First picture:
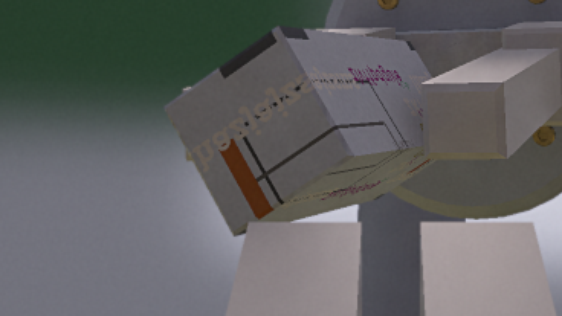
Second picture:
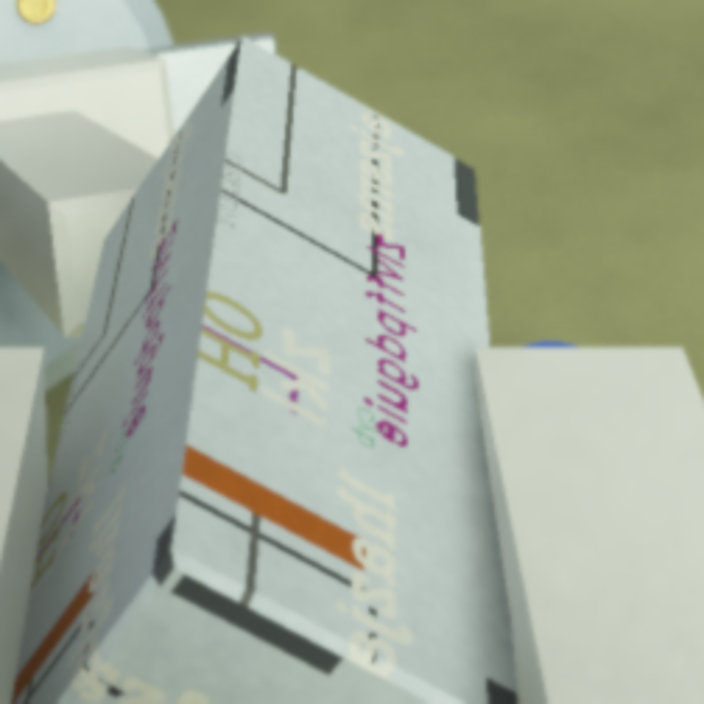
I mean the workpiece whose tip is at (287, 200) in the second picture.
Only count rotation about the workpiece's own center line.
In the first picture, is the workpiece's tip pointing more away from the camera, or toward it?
Toward

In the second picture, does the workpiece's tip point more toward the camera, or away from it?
Away

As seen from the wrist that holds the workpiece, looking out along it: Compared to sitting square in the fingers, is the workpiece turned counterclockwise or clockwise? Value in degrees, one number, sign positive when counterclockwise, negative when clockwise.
-31

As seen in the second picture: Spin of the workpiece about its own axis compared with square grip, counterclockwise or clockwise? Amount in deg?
Clockwise, 31°
